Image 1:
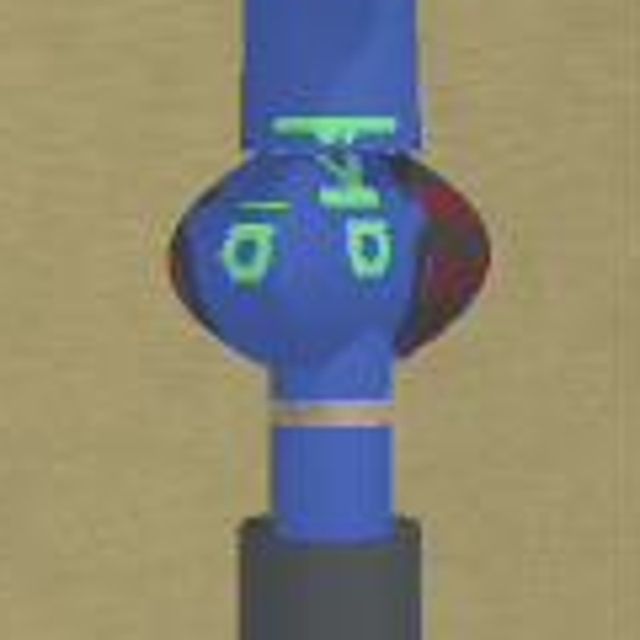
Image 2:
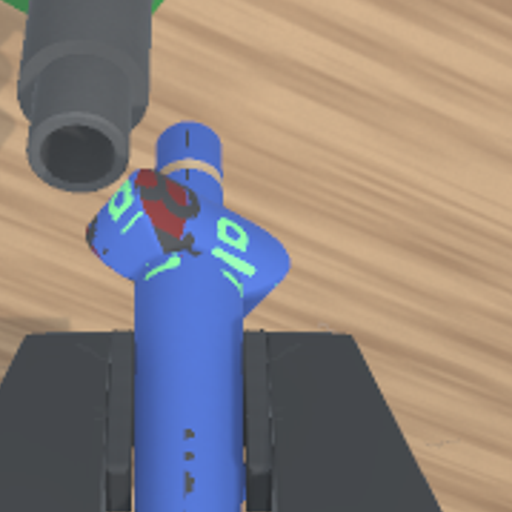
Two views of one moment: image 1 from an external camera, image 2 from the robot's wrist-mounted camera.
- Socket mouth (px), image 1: (329, 519)
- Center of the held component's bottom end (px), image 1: (331, 535)
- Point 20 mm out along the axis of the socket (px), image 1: (328, 208)
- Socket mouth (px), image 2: (77, 155)
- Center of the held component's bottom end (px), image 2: (188, 146)
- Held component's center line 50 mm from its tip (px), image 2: (188, 495)
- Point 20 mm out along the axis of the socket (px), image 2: (67, 275)
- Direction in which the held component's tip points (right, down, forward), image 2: [0.00, -0.65, 0.76]
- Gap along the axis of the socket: 0 mm
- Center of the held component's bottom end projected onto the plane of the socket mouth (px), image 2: (188, 145)
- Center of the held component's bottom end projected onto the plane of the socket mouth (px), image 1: (331, 537)

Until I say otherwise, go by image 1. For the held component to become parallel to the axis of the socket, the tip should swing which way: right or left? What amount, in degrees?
0°

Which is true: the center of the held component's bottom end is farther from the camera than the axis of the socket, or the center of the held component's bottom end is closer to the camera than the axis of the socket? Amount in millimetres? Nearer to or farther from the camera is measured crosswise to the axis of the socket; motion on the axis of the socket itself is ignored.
Closer, 13 mm

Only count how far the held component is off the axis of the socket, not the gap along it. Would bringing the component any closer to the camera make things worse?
Yes

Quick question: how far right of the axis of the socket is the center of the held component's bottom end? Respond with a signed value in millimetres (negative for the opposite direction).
0

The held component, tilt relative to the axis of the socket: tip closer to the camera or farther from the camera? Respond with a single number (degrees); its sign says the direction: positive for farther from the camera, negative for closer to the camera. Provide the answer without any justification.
0

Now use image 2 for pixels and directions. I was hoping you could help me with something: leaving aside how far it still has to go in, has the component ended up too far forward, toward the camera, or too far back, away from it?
forward

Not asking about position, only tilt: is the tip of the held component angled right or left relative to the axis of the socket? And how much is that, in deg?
0°
